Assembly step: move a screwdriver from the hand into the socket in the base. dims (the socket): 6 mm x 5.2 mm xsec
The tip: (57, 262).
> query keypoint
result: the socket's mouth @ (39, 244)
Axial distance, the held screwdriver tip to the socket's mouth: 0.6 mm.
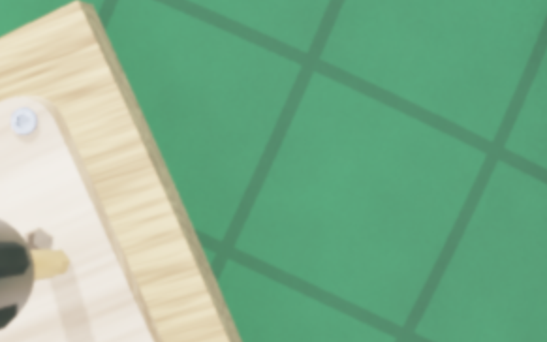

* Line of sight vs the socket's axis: 17 deg
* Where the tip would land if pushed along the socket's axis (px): (58, 261)
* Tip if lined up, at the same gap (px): (38, 244)
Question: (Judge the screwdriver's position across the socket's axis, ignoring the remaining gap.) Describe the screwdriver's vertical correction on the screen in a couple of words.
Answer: Move it up
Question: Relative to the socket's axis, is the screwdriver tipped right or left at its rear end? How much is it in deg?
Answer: Right, 1 deg
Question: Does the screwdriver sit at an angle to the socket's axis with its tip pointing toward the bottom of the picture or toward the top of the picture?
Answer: Down
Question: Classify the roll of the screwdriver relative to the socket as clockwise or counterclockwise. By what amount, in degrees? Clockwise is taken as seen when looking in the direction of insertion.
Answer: Clockwise, 14 deg
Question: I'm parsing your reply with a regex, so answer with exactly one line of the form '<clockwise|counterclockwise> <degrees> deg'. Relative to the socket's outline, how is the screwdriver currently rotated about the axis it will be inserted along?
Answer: clockwise 14 deg
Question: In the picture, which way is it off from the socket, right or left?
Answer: right
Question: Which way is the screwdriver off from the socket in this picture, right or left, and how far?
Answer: Right, 4.0 mm
